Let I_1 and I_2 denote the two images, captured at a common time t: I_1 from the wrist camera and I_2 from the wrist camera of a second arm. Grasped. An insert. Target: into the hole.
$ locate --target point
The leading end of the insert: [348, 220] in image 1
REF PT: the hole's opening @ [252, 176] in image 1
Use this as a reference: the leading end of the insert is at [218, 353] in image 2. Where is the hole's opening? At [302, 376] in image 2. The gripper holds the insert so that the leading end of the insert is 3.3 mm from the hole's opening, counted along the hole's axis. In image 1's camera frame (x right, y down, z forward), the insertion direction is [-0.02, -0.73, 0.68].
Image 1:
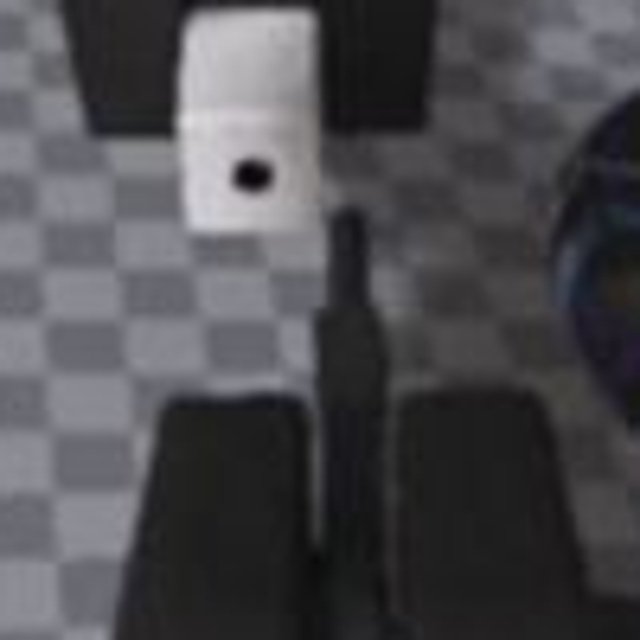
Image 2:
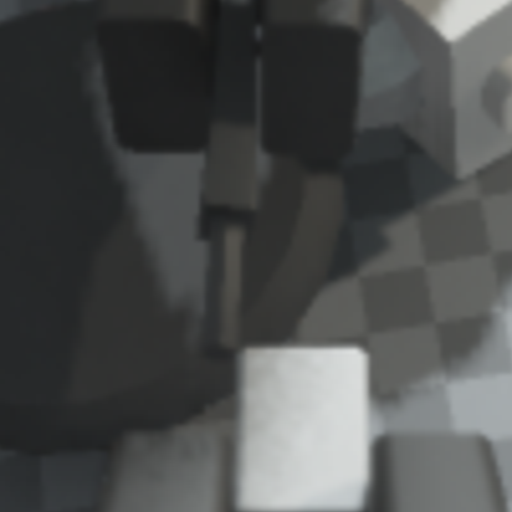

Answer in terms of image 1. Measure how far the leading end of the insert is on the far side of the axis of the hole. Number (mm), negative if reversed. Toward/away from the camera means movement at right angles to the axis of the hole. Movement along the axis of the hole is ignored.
2.0
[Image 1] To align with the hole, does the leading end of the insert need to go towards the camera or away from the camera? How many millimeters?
towards, 2.0 mm
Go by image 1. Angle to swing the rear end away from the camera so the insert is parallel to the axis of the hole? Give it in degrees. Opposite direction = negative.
-1
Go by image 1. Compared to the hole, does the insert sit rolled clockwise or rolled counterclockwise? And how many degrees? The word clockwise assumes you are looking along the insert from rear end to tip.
Hard to tell from this view: probably between 4° clockwise and 37° counterclockwise. I'd look again from closer, or from another side.
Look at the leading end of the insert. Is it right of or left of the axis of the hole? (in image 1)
right
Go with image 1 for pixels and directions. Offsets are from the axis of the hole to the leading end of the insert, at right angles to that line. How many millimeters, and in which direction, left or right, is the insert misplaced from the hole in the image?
7.5 mm, right
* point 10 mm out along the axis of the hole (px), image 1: [251, 256]
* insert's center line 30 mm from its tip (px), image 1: [353, 501]
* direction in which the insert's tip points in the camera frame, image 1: [0.00, -0.74, 0.67]
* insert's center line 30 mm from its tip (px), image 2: [232, 85]
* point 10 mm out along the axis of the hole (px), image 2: [302, 277]
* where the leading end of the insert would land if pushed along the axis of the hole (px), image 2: [218, 386]
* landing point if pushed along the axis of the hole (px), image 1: [347, 195]
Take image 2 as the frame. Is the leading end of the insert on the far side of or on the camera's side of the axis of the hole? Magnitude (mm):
far side, 2.2 mm
